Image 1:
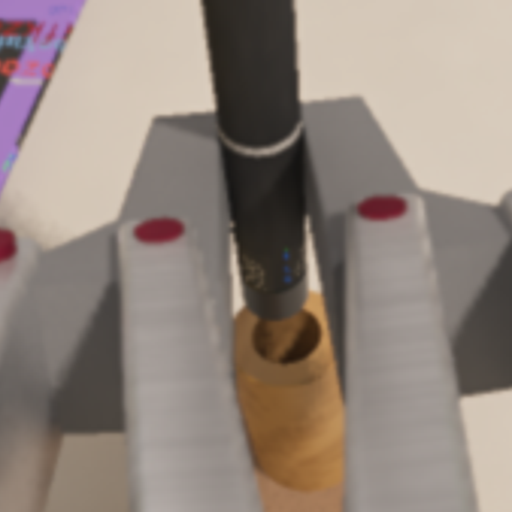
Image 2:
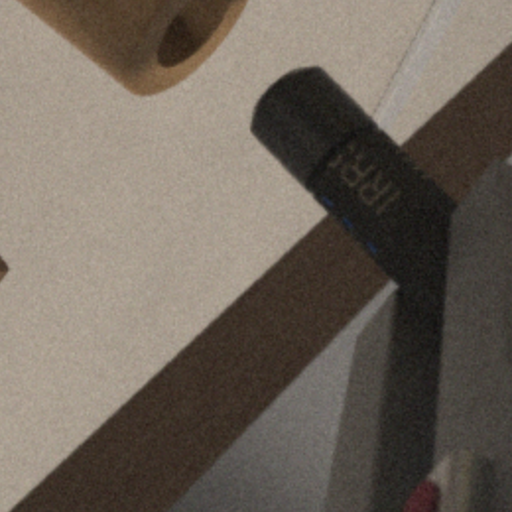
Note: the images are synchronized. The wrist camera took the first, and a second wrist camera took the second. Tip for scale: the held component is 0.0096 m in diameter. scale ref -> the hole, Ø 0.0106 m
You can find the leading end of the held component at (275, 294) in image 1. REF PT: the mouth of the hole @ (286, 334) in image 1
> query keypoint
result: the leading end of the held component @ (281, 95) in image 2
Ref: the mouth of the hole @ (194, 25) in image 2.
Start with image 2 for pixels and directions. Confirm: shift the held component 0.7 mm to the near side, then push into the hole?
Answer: Not yet. That move goes the wrong way. Tilt the held component's back end 7° toward the top of the picture and 4° to the far side, pivoting on its leading end. Move the held component 0.7 mm to the far side. Then slide it straight in.
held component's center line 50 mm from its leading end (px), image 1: (255, 75)
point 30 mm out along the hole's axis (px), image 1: (261, 212)
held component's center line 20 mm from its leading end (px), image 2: (418, 235)
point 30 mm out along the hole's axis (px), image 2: (423, 207)
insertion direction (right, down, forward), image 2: [-0.78, -0.61, 0.14]
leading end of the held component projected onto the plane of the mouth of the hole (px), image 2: (192, 24)
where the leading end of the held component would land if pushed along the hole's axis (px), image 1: (284, 338)
